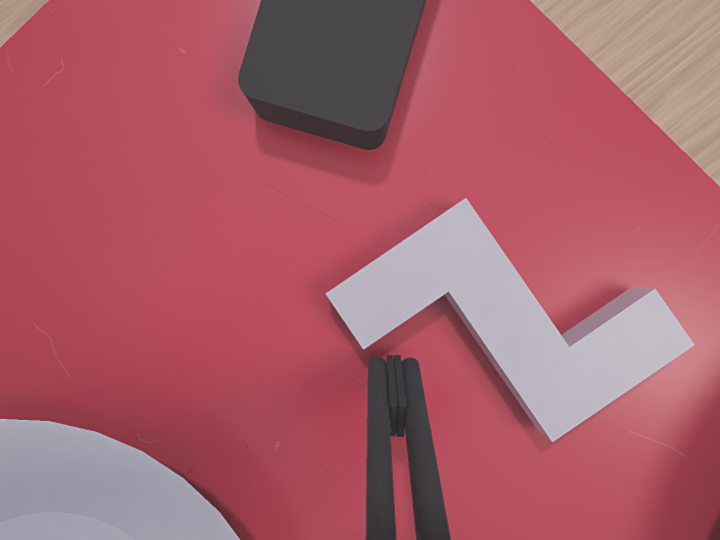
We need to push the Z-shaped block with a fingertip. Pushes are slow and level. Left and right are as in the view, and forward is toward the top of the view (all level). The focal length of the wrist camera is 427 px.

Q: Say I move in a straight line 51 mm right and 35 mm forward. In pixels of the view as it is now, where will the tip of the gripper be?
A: (545, 264)

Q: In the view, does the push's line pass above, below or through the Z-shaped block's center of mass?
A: Above it

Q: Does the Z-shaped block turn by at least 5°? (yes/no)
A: yes

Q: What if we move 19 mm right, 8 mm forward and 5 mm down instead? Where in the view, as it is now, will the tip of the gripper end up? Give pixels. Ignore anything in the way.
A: (445, 342)

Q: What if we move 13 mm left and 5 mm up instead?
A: (353, 372)

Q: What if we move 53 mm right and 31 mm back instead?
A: (552, 463)

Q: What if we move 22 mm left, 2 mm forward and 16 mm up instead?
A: (323, 372)
